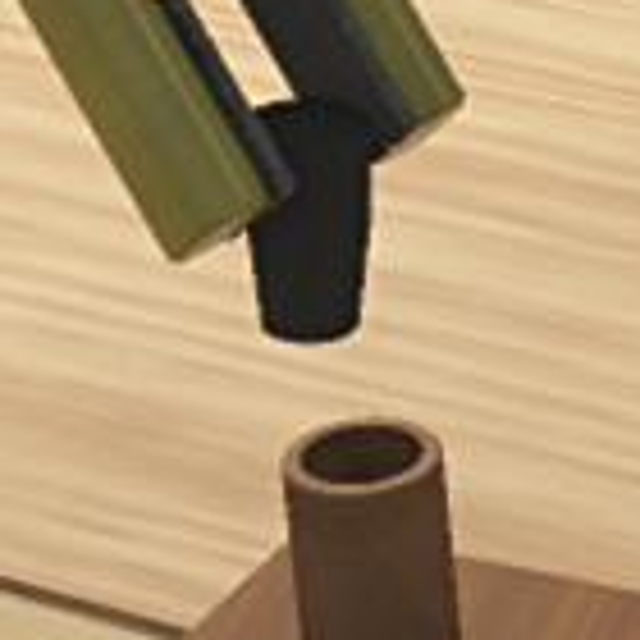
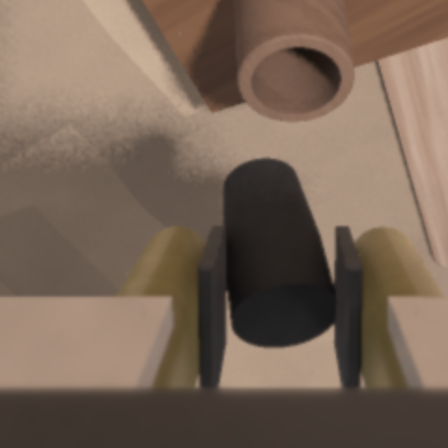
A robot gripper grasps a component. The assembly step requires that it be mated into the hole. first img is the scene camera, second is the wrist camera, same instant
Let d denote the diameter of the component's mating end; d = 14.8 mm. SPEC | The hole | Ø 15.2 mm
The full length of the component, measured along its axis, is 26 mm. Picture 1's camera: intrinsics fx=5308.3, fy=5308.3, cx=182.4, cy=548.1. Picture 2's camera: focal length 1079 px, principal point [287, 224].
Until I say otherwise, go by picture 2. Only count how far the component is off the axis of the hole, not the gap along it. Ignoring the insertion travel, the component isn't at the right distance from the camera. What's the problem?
It's too far from the camera.
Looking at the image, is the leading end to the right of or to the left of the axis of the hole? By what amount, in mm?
7 mm left
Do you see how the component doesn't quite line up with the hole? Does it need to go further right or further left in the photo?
It needs to go further right.
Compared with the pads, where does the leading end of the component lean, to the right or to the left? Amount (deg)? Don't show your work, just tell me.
9 deg left
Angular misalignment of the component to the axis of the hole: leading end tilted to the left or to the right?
Left
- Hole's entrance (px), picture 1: [361, 454]
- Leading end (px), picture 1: [310, 324]
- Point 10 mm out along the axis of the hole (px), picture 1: [353, 381]
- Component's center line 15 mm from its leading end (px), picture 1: [308, 206]
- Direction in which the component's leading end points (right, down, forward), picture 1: [0.03, 0.90, 0.44]
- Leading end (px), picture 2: [260, 184]
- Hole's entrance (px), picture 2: [296, 81]
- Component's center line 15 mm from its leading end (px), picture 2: [274, 258]
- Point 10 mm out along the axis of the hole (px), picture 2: [300, 123]
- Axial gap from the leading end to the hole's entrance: 21 mm
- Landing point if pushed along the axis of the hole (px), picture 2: [255, 91]
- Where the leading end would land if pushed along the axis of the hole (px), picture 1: [327, 480]
